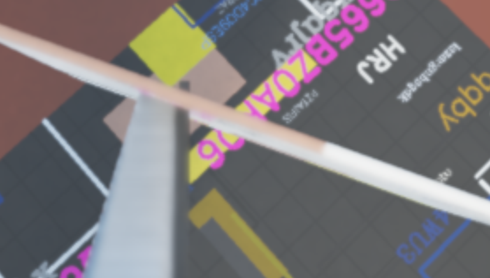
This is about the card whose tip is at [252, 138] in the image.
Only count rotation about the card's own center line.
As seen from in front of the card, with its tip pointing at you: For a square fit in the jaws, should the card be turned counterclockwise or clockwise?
Clockwise

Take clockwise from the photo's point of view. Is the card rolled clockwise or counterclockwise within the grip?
Clockwise

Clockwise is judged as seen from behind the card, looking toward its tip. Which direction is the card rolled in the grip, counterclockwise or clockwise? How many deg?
19° clockwise
